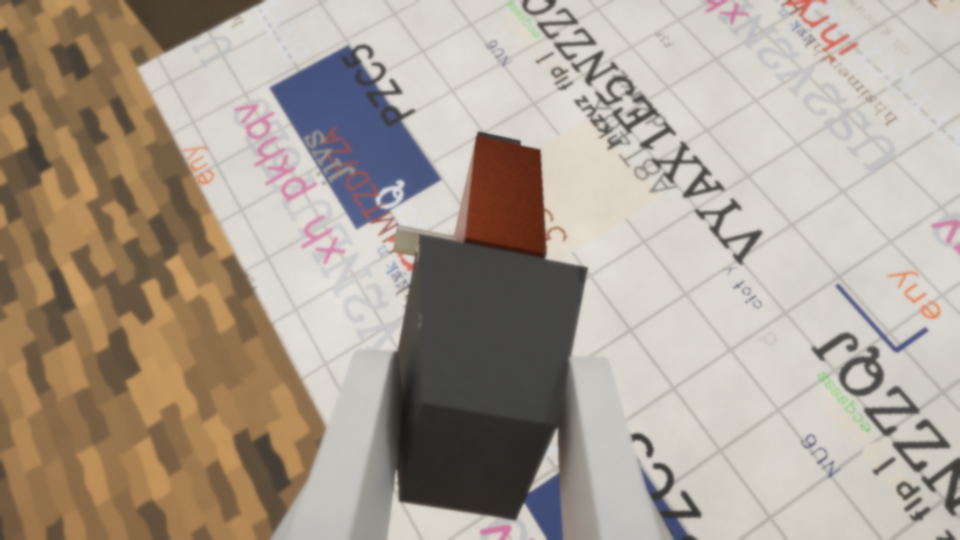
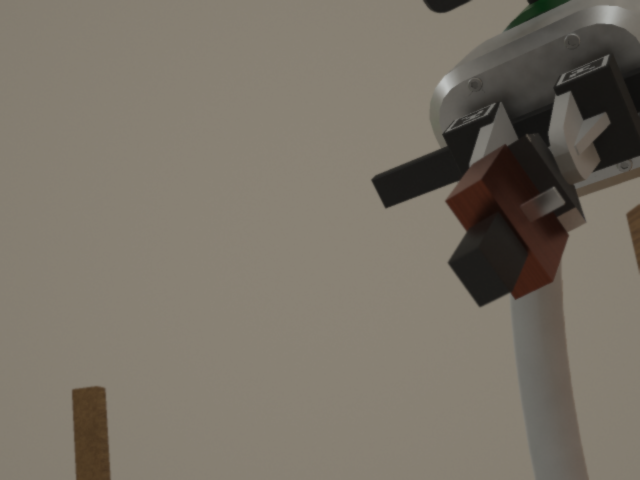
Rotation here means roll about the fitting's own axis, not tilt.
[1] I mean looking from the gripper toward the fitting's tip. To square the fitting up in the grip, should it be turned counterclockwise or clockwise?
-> counterclockwise
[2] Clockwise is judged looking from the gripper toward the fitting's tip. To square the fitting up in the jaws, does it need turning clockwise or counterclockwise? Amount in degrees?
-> 11° counterclockwise
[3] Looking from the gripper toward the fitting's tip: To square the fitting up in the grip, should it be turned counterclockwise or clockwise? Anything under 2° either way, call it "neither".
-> counterclockwise
